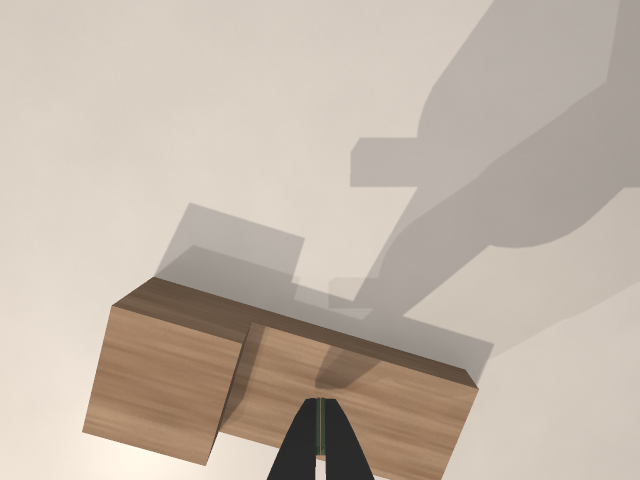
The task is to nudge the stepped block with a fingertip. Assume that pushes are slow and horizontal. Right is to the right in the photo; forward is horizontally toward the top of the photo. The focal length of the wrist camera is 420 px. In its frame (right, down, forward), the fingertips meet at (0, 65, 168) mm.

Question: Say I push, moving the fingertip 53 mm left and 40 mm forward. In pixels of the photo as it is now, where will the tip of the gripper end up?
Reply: (181, 307)

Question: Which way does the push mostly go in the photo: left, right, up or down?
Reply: left

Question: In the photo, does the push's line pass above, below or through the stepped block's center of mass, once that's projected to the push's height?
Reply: Above it

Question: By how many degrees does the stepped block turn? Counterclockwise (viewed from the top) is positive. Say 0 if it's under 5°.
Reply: 9
